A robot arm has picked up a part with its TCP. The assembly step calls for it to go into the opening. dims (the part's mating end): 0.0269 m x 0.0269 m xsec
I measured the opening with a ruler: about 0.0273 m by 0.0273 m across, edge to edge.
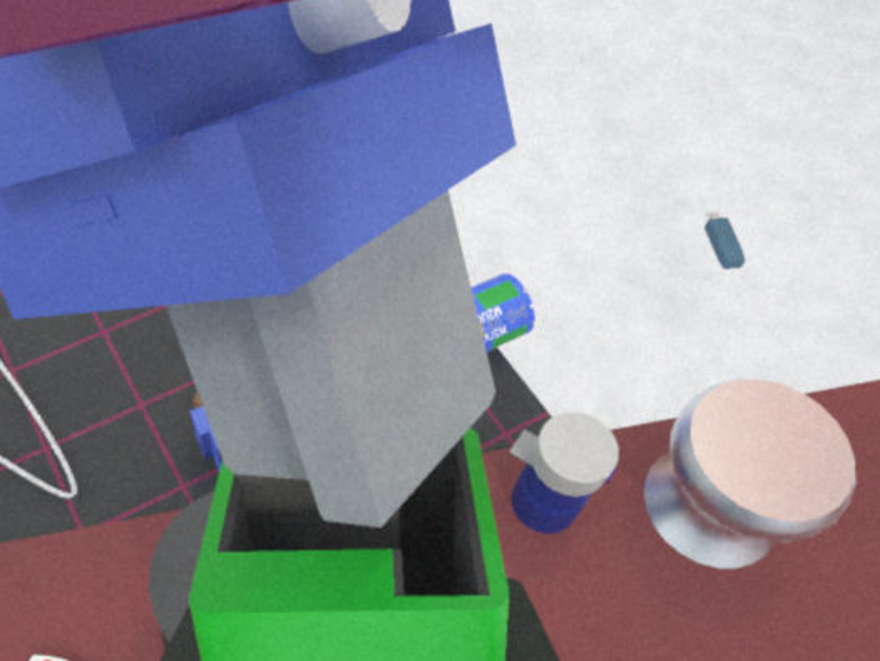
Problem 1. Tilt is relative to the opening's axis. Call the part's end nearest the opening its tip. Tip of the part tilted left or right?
Right

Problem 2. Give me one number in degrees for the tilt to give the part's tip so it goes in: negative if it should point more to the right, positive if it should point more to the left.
+12°

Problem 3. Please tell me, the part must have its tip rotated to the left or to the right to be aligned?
To the left.

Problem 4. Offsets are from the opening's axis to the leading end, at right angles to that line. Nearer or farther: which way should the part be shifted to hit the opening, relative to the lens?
Nearer

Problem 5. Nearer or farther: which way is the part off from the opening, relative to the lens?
Farther

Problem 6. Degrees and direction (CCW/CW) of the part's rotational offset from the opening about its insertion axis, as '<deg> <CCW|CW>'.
31 CW

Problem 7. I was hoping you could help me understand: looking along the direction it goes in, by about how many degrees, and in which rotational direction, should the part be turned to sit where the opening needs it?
31° counterclockwise

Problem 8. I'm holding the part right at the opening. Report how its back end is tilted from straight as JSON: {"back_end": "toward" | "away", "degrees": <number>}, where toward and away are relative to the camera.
{"back_end": "away", "degrees": 9}
